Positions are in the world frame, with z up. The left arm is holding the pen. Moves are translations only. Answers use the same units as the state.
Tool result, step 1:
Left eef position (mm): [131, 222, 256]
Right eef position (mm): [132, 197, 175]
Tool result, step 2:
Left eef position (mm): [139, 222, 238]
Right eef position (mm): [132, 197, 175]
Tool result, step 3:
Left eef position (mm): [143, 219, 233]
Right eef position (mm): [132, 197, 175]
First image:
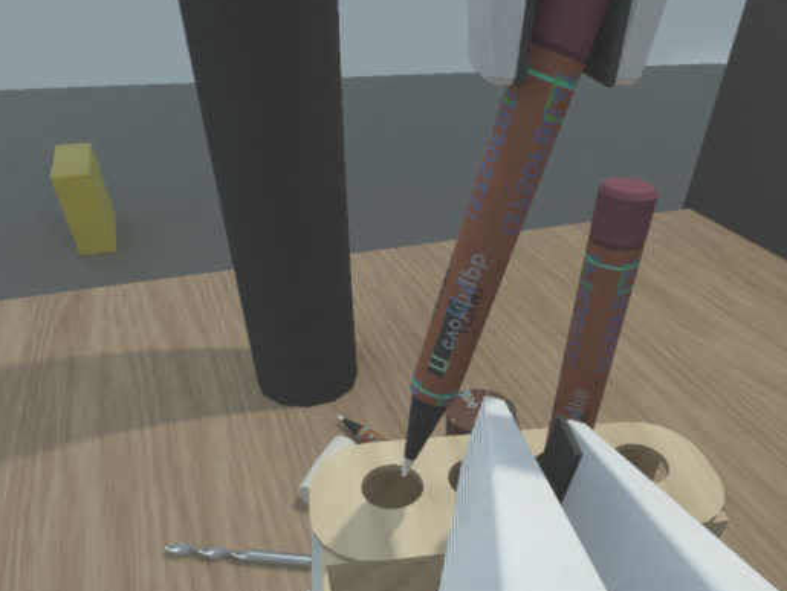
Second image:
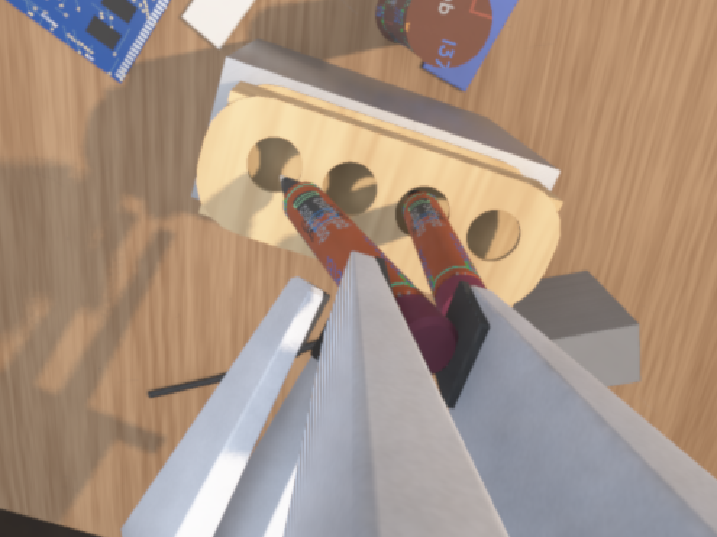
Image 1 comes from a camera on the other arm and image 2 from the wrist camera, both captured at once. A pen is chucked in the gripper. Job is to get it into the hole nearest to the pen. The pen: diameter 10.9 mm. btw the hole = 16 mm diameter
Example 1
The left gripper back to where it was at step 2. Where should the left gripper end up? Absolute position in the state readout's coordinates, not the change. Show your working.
Now at [143, 219, 233]
Move by [-4, 3, 5]
x: 143 - 4 = 139
y: 219 + 3 = 222
z: 233 + 5 = 238
Answer: [139, 222, 238]
